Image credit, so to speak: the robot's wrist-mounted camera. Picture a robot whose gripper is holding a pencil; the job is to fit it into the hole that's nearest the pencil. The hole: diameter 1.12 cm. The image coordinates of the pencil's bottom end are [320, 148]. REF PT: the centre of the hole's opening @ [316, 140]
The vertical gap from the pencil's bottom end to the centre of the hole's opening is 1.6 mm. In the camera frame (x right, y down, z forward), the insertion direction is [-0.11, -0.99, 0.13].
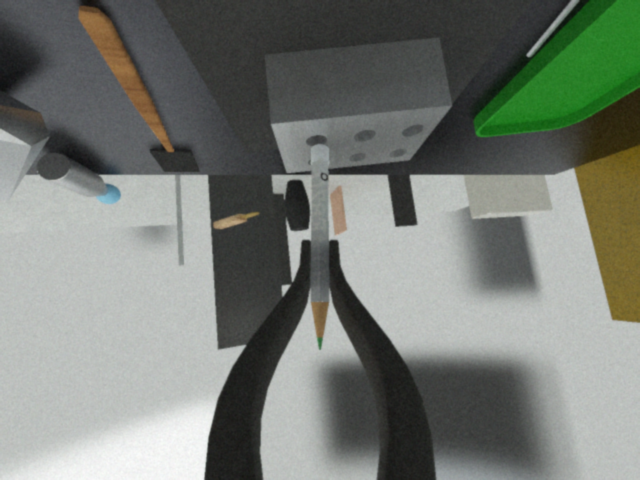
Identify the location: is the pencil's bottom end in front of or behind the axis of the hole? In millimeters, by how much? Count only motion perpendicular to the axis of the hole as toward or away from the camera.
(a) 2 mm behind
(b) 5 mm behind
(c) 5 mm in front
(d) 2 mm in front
b
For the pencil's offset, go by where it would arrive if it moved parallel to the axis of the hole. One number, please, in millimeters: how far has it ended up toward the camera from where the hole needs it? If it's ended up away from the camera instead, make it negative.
-5 mm
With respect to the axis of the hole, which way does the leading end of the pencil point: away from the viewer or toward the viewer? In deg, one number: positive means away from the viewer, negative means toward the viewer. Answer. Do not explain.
9
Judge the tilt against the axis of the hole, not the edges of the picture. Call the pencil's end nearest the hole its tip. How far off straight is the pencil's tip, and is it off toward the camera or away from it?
9°, away from the camera
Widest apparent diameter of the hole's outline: 22 px
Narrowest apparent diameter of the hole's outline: 11 px
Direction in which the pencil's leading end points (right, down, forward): [0.00, -0.96, 0.28]
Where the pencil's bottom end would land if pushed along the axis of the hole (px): [319, 145]
